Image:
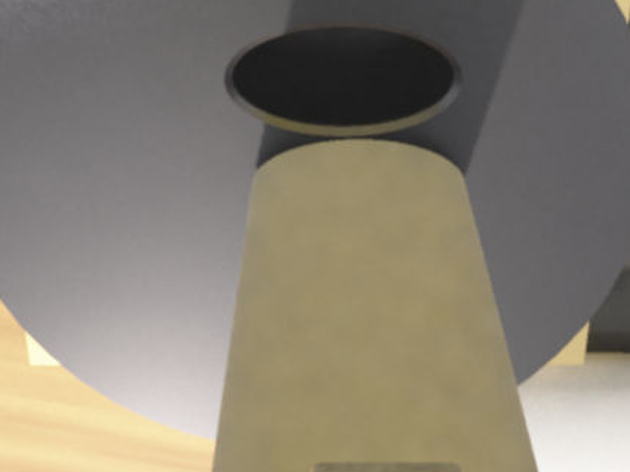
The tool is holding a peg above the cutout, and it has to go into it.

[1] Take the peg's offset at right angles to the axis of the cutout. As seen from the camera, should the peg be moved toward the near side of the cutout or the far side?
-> near
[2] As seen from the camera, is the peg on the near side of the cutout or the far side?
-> far
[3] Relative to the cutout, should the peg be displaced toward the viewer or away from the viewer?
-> Toward the viewer
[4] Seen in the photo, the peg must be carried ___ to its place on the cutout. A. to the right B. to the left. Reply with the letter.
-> B
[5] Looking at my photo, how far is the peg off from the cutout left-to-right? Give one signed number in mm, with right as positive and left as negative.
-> +1.4 mm
